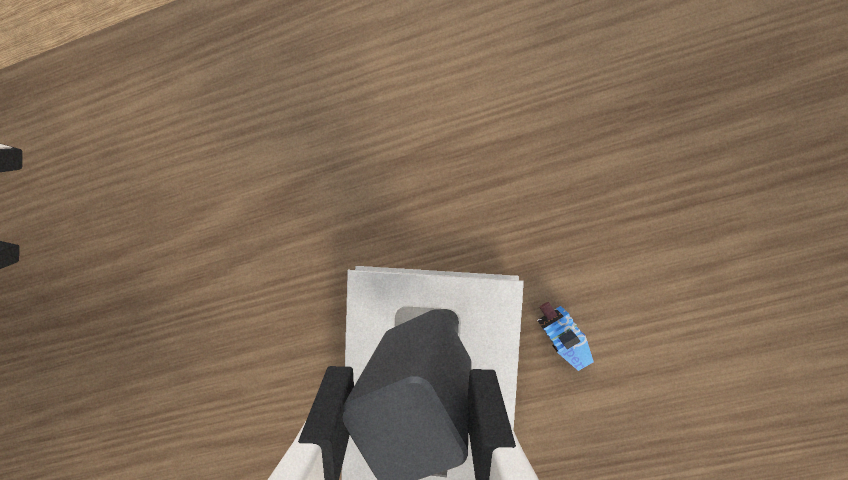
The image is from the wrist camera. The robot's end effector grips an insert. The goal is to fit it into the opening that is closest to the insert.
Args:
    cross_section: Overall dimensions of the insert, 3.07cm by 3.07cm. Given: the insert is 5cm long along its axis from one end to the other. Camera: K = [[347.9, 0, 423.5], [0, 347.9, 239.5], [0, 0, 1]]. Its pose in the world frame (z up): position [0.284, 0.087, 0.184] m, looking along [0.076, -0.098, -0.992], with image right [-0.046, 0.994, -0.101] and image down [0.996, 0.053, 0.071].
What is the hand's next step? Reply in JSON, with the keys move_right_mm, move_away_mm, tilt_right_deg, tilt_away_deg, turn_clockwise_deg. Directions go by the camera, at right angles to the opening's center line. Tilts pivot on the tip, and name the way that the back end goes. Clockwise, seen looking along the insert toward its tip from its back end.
{"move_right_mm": -1.9, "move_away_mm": 5.4, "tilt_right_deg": 1, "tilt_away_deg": -8, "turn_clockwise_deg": 30}
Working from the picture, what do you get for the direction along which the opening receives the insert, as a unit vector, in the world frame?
[0.00, 0.00, -1.00]
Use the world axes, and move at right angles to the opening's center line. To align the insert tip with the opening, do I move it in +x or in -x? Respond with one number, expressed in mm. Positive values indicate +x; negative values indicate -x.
+4.9
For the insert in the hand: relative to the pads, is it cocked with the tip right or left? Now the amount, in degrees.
Right, 9 degrees
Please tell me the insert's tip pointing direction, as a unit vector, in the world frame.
[-0.13, 0.05, -0.99]
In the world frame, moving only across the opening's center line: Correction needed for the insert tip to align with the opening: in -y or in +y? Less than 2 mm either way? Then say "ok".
-y
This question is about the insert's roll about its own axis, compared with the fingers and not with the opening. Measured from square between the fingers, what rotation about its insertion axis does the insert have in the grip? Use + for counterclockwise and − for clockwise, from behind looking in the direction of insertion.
30°
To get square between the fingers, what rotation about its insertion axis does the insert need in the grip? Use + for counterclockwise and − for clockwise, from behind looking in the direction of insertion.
-30°
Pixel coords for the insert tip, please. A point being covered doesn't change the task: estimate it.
(427,349)
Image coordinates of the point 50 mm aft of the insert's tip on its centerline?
(401,436)
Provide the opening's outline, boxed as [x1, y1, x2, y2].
[392, 305, 459, 373]
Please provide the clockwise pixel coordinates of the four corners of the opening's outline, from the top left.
(394,305), (459,310), (456,373), (392,368)
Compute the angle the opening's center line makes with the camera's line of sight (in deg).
21 degrees
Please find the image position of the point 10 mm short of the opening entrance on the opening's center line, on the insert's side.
(423,347)
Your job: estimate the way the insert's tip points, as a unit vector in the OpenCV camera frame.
[0.15, -0.19, 0.97]
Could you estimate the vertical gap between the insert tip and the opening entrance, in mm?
24.6 mm
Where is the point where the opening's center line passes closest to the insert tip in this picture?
(419,360)
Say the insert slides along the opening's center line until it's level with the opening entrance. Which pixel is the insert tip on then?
(431,330)
